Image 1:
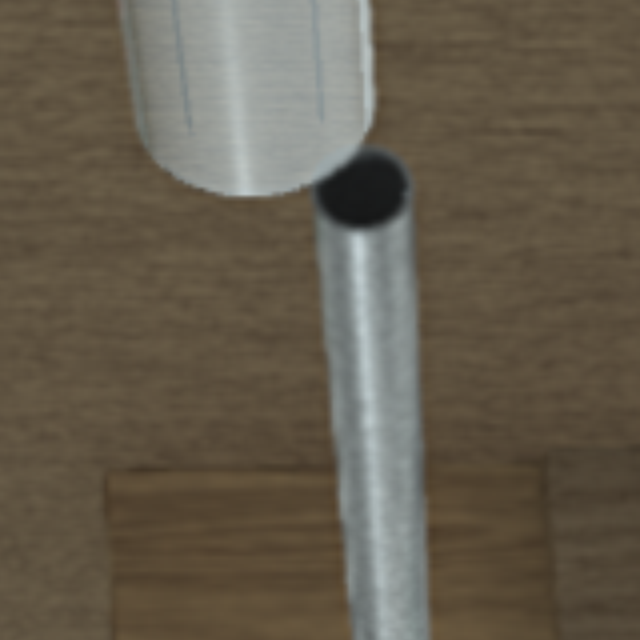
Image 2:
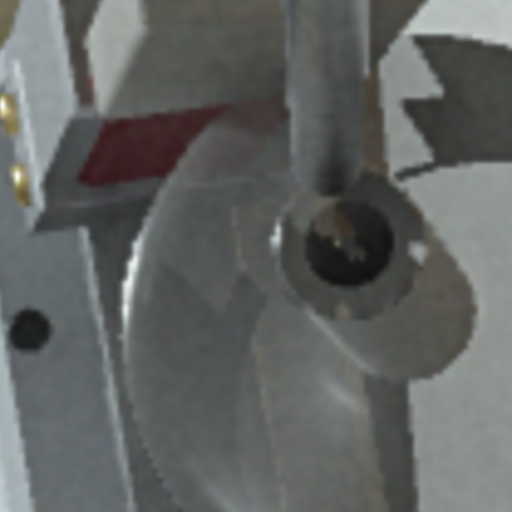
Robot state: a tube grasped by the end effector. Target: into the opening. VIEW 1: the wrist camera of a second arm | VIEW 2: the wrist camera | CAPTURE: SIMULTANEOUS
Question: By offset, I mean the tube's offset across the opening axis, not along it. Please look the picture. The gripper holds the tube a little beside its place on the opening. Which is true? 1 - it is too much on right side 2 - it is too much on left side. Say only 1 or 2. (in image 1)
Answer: 1
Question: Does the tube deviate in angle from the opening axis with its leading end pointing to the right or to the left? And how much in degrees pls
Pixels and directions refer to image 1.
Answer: 0 degrees
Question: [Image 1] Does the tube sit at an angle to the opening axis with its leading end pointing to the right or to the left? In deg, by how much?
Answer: 0 degrees
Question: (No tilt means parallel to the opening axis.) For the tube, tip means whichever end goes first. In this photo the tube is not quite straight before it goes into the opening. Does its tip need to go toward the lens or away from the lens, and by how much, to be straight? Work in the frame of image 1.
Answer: Away from the lens, 10°
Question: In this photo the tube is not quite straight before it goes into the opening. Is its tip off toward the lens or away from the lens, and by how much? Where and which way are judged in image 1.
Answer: Toward the lens, 10°
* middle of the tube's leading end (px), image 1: (361, 188)
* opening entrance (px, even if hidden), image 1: (255, 111)
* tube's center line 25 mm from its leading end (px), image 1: (376, 411)
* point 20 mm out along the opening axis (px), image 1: (278, 356)
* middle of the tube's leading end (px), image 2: (327, 162)
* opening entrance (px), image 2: (349, 243)
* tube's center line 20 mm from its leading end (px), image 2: (326, 94)
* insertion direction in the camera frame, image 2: [0.09, 0.19, 0.98]
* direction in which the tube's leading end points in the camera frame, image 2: [-0.08, 0.22, 0.97]
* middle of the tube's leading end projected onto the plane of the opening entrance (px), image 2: (341, 179)
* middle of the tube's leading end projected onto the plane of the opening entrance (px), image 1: (356, 103)
